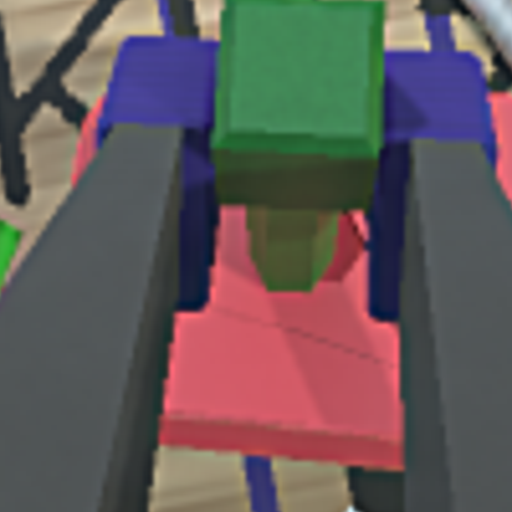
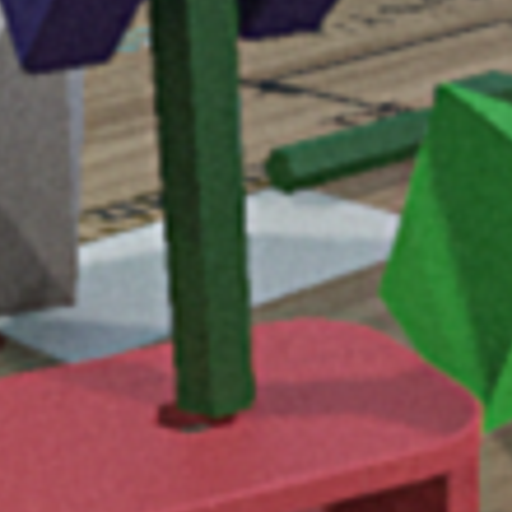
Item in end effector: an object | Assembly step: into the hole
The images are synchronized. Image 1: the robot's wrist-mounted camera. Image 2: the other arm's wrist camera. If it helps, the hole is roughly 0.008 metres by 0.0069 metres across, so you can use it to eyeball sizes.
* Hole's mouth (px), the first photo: (321, 242)
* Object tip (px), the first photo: (290, 255)
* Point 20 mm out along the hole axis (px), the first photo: (328, 183)
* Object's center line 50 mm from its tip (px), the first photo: (299, 81)
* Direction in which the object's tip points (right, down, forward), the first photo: [0.00, 0.27, 0.96]
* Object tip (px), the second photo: (216, 399)
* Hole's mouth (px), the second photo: (195, 414)
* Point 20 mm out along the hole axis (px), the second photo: (179, 179)
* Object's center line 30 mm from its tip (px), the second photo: (194, 39)
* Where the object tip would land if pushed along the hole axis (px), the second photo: (216, 401)
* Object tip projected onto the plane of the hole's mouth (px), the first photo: (290, 256)
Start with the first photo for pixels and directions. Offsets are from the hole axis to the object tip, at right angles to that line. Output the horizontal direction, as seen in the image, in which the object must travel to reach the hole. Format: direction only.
right
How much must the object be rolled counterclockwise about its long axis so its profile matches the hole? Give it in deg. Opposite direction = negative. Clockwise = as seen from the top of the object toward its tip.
-3
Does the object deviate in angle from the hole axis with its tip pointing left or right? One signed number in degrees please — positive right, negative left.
0
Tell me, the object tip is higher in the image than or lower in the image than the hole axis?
Lower
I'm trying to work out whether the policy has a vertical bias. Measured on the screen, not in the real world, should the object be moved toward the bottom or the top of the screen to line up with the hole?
Top
